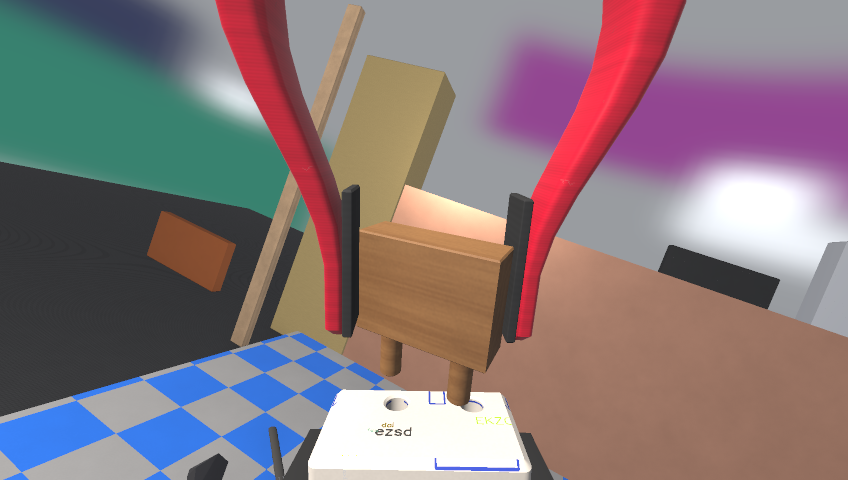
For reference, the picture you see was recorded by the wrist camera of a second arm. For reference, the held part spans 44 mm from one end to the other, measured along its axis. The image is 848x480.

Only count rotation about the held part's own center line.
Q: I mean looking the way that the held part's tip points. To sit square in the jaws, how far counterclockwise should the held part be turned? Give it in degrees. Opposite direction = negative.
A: 29
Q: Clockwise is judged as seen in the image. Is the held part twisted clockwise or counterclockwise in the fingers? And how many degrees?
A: Clockwise, 29°
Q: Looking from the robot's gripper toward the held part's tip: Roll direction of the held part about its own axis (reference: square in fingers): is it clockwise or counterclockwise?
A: Clockwise
